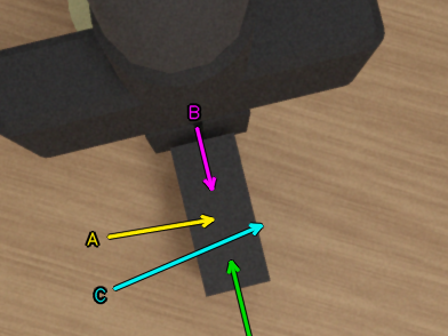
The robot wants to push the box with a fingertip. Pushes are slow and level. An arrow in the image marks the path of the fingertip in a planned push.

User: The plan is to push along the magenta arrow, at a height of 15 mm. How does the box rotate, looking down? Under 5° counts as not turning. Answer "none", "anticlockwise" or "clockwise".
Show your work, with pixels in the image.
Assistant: The push goes from (197, 128) to (211, 188).
In the image, it goes mostly down.
The center of mass is at (220, 219).
The push's line passes through the center of mass.
Pushing down, through the center of mass, slides it with almost no turn.
Answer: none
